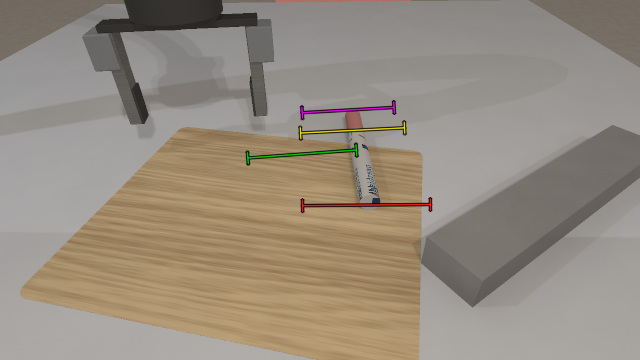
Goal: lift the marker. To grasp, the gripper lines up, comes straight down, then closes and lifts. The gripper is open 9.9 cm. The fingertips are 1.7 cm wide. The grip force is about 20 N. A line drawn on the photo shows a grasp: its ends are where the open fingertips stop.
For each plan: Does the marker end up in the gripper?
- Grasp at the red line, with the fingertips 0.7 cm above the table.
Yes.
